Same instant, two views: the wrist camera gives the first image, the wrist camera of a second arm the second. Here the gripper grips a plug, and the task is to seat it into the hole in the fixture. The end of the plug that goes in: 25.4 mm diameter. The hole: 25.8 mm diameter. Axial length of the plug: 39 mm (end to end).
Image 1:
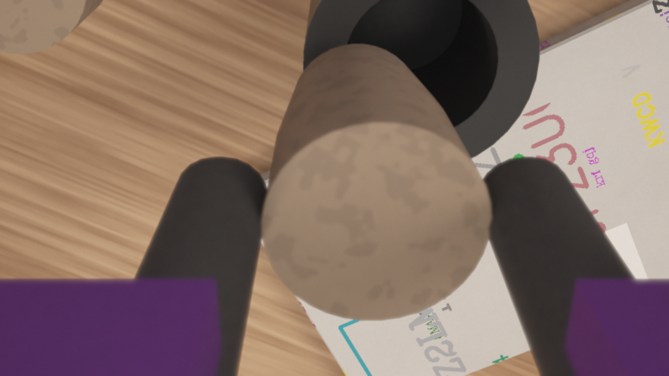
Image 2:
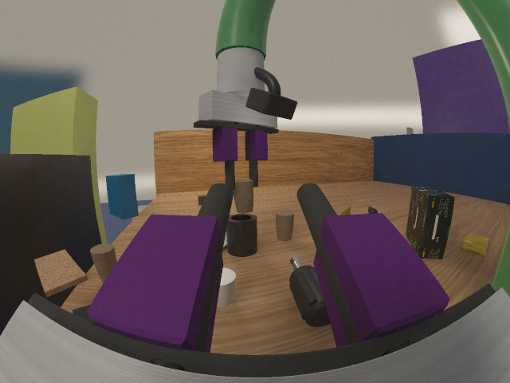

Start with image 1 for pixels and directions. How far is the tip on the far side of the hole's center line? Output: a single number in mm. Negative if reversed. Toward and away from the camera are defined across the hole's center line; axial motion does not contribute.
3
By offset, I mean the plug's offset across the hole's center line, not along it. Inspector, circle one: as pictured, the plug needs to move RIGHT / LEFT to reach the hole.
Right
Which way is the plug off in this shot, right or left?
It's off to the left.
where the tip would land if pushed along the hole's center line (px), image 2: (245,215)
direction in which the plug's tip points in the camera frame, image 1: [-0.04, -0.47, 0.88]
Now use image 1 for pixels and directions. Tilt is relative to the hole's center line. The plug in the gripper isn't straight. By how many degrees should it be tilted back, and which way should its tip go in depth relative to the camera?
2.4°, tip away from the camera
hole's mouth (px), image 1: (421,64)
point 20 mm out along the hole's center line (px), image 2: (240,201)
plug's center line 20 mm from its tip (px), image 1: (364,158)
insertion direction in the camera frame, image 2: [0.02, 0.99, 0.15]
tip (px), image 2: (245,211)
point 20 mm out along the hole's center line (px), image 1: (435,104)
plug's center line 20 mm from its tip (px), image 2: (243,195)
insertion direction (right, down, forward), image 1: [0.00, -0.44, 0.90]
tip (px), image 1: (355,105)
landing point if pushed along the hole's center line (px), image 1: (355,95)
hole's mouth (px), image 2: (241,217)
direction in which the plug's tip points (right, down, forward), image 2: [0.07, 0.99, 0.15]
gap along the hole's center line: 5 mm
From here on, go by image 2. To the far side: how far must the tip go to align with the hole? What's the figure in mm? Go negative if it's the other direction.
-11
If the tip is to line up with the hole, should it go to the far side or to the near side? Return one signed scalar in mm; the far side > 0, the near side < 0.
-11
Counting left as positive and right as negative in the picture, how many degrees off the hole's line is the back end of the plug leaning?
2.9°
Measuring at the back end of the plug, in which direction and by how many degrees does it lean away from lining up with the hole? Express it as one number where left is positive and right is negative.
+2.9°
